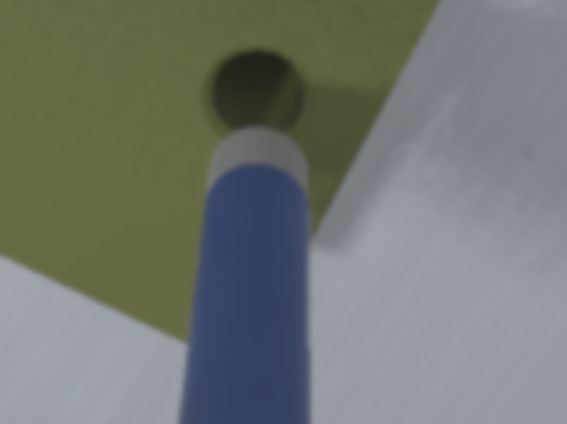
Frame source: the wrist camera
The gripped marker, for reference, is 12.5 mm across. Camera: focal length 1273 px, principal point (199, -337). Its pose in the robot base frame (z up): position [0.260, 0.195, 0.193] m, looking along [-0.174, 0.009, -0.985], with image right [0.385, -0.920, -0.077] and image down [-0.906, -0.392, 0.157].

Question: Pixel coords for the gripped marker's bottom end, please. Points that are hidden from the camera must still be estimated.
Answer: (258, 169)
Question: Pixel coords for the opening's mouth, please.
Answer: (257, 98)
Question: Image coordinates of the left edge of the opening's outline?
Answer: (210, 94)
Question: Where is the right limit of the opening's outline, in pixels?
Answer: (305, 102)
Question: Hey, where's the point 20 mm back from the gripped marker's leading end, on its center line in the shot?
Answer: (253, 269)
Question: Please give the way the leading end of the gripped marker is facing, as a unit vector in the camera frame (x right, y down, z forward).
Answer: [0.08, -0.17, 0.98]
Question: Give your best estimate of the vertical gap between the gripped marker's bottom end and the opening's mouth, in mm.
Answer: 12
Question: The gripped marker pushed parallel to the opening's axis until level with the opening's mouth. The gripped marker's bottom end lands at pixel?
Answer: (261, 122)
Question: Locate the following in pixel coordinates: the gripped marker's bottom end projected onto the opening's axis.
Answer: (255, 144)
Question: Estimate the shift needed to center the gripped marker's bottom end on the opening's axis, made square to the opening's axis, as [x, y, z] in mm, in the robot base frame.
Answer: [2.9, 1.8, 0.0]
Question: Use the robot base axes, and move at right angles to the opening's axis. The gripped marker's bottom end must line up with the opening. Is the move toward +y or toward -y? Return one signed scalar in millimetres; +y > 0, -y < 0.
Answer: 2
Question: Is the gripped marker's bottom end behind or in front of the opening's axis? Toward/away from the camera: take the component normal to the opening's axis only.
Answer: Behind
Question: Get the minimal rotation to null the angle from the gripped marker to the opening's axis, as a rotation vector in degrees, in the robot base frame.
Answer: [0, 1, 0]
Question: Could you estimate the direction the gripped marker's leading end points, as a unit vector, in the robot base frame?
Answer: [0.01, 0.00, -1.00]
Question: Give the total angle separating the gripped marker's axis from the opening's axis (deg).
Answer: 1
